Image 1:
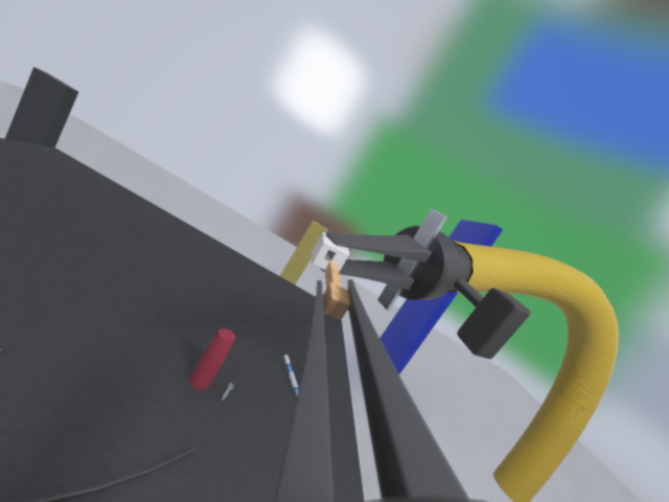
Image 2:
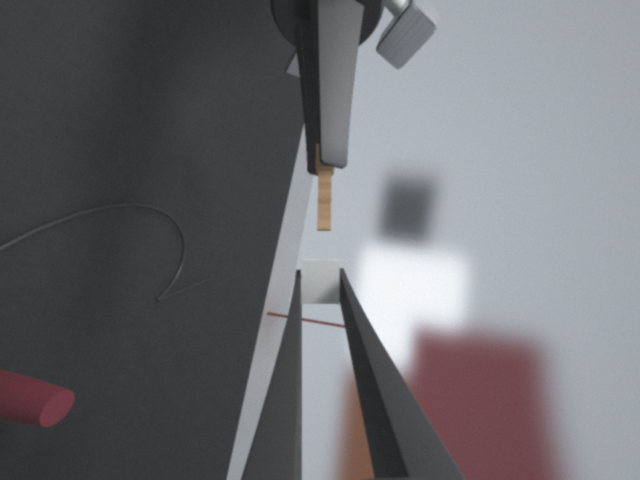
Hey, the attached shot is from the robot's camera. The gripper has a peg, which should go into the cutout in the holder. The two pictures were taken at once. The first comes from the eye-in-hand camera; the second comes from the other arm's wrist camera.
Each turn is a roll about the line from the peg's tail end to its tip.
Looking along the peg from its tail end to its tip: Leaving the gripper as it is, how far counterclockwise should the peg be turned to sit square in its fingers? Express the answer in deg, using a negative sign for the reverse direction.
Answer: +29
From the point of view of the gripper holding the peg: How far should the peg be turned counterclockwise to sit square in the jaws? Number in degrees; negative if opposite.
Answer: +29
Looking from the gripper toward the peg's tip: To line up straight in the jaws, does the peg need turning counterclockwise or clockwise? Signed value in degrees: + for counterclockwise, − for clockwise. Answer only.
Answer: +29
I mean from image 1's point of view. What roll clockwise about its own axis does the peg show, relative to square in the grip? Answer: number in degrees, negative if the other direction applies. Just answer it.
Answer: +29
